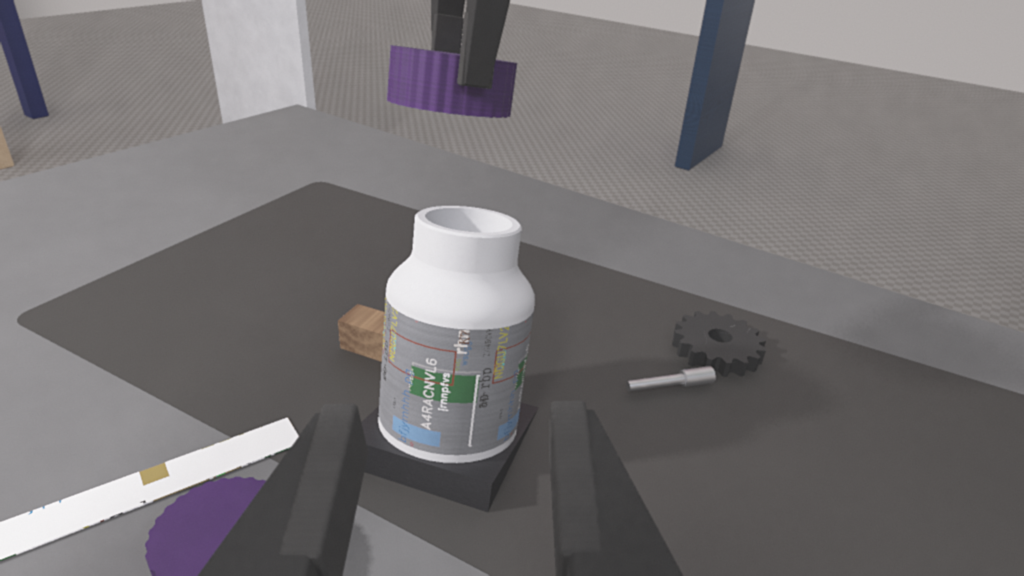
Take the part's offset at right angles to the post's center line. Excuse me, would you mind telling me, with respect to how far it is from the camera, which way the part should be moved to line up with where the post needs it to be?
Nearer the camera
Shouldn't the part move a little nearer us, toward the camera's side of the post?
Yes
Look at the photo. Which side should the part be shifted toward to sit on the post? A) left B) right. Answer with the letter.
B
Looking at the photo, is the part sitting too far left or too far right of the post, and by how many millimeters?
Too far left, 12.8 mm
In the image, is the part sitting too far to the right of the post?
No
